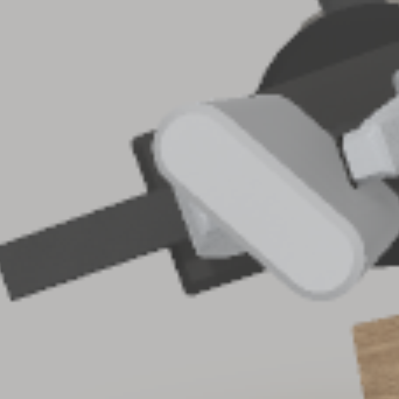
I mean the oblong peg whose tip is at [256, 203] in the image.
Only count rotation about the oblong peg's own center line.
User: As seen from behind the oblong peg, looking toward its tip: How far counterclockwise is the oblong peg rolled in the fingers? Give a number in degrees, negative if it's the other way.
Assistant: -30
